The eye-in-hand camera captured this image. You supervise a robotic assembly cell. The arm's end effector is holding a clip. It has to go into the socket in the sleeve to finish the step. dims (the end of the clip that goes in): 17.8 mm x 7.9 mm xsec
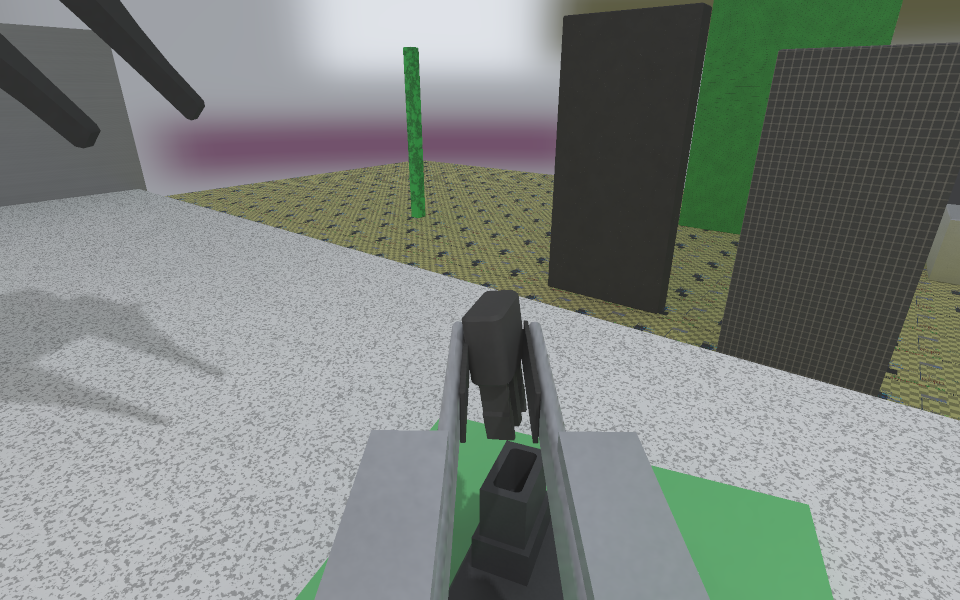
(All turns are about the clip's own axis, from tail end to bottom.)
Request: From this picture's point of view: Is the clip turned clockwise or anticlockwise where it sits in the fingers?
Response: clockwise

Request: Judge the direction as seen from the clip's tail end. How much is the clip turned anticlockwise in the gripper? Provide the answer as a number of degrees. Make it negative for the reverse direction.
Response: -17

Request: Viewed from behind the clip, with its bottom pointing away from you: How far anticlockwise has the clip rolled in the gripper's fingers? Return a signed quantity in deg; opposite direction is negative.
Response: -17

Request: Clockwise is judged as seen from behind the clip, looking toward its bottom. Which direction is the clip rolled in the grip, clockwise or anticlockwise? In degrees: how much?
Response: clockwise, 17°
